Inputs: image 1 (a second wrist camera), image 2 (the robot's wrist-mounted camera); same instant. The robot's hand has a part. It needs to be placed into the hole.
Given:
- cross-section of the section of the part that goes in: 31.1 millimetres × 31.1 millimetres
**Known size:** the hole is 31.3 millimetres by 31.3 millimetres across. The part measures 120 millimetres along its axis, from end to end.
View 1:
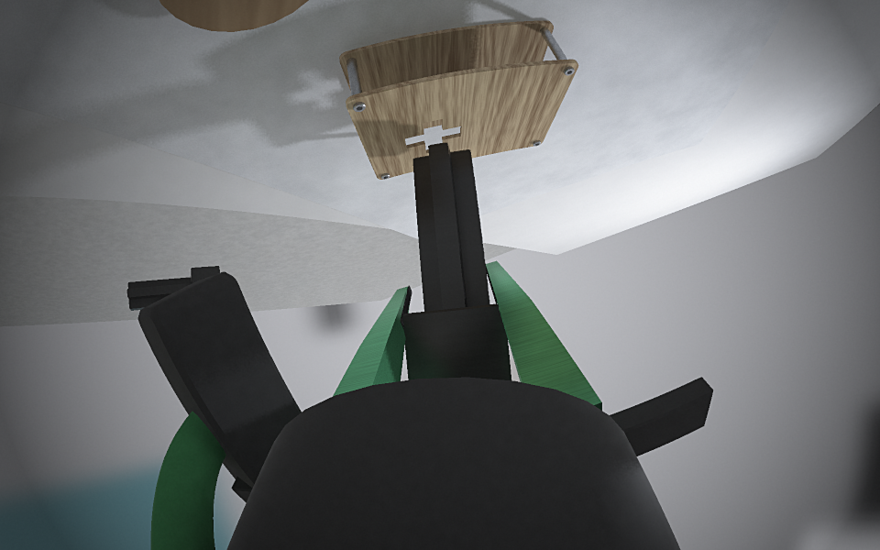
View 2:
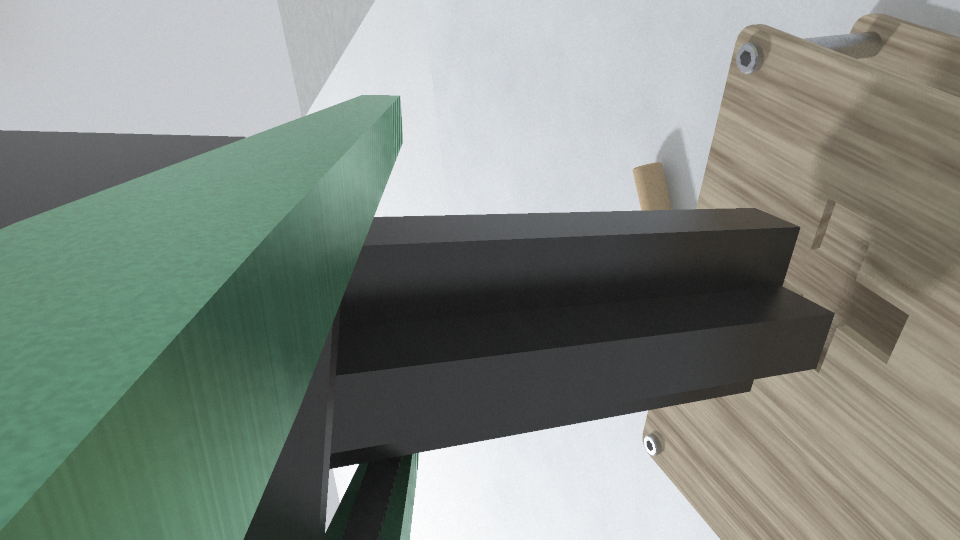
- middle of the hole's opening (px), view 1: (433, 137)
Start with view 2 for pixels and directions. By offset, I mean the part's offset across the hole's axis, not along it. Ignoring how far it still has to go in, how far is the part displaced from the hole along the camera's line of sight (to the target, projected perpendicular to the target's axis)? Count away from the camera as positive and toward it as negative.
+3.9 mm
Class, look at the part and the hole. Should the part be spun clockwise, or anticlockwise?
clockwise
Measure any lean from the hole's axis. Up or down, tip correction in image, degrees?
Up 7°
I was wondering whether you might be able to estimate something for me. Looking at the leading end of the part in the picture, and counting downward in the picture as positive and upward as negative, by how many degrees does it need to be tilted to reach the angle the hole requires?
-7°
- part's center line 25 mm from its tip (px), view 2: (647, 311)
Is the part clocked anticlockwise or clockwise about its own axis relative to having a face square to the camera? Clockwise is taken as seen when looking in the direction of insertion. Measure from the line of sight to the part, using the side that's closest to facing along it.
clockwise
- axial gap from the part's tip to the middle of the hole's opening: 11.4 mm
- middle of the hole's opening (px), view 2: (823, 288)
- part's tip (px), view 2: (757, 300)
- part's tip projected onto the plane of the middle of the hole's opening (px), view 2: (805, 287)
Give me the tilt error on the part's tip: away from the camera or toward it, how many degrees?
Away from the camera, 7°
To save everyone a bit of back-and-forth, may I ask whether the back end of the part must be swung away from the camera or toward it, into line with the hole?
Away
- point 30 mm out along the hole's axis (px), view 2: (688, 326)
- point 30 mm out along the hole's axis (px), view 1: (447, 184)
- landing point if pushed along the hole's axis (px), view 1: (437, 139)
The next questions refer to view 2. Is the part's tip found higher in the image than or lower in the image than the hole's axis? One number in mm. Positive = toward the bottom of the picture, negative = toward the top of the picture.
-1.1
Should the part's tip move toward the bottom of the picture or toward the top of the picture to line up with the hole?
down
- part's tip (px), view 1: (442, 156)
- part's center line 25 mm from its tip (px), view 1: (446, 198)
